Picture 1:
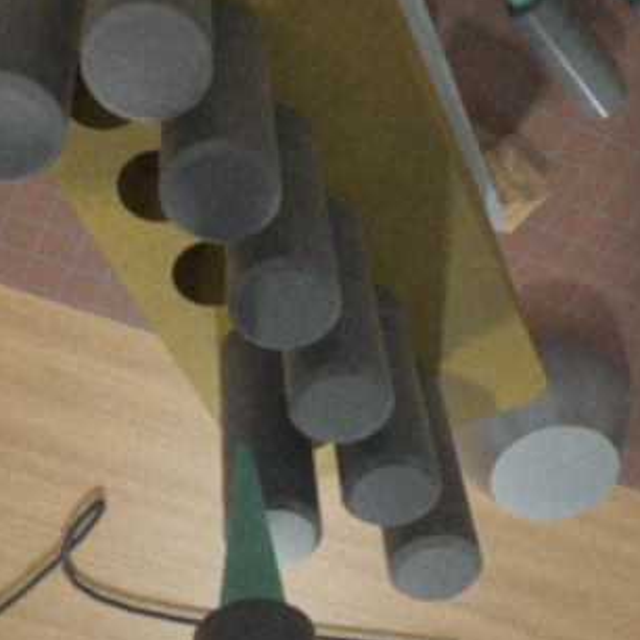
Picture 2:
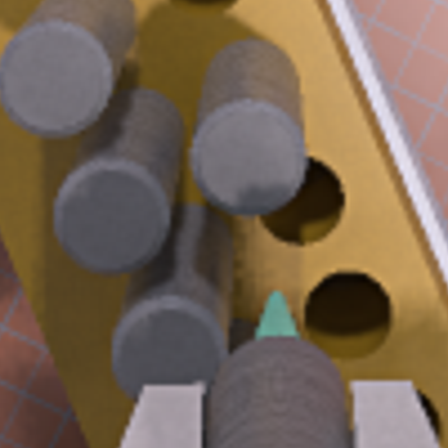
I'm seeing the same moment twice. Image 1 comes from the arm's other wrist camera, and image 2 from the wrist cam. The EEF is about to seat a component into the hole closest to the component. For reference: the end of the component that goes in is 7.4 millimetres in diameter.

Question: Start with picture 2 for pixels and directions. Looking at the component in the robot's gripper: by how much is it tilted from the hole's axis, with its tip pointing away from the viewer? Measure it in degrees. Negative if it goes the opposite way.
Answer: 0
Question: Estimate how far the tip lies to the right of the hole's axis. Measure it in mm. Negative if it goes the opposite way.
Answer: -3
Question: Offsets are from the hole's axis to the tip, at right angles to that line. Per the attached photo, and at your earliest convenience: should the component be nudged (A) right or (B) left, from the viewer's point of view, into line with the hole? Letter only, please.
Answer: A
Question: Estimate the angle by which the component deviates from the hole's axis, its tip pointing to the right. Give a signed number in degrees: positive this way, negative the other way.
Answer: 0
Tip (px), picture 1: (244, 448)
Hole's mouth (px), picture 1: (212, 274)
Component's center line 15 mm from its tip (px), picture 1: (249, 548)
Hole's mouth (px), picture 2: (300, 200)
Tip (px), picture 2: (276, 298)
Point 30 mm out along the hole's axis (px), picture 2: (305, 281)
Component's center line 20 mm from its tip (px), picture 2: (277, 374)
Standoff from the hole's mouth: 34 mm
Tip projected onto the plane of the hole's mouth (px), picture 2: (274, 202)
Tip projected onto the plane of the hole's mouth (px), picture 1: (235, 271)
